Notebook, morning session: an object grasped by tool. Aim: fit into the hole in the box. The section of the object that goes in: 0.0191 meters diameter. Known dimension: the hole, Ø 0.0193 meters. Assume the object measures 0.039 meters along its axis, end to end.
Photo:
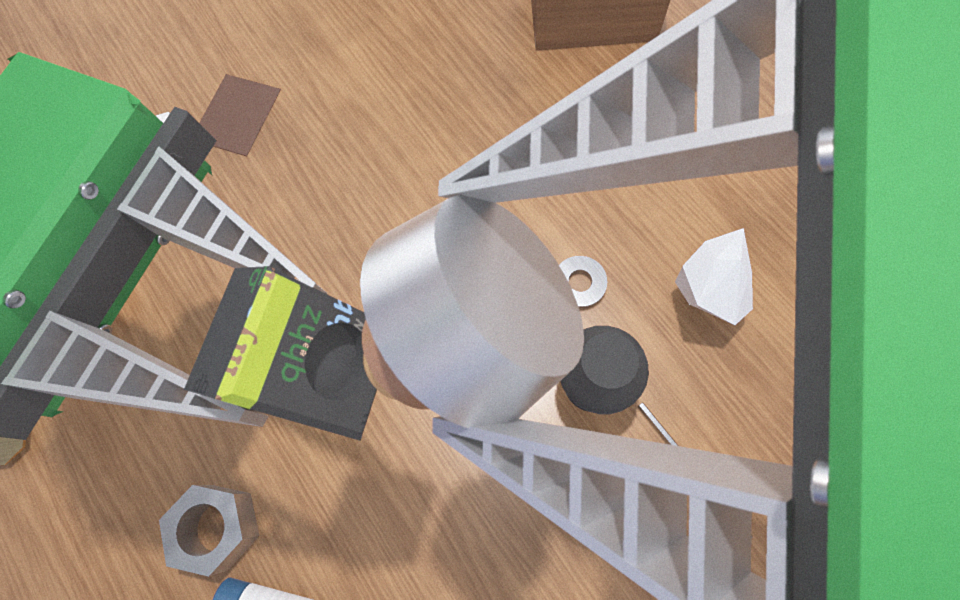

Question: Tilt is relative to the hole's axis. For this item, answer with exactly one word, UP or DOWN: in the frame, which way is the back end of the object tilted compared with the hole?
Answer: UP
